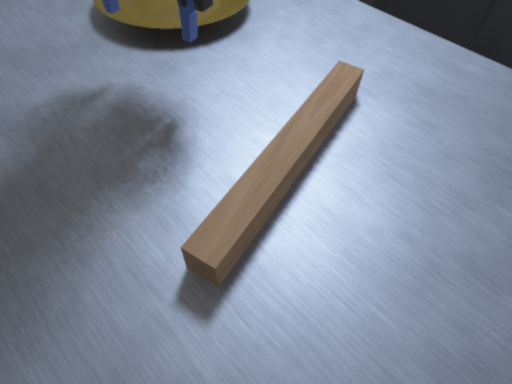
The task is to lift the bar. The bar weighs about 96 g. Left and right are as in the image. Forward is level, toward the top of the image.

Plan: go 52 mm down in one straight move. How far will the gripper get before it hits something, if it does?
All the way
